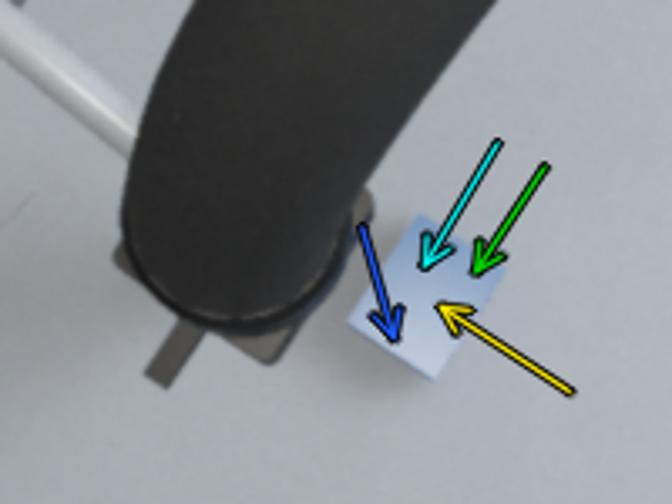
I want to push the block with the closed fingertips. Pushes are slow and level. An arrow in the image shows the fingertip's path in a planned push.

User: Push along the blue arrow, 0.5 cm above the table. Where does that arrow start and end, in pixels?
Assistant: From (361, 226) to (393, 338)

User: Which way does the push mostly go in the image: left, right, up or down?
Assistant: down

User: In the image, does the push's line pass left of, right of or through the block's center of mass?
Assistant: Left of it

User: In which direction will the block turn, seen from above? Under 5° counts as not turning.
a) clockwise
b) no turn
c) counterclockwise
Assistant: c
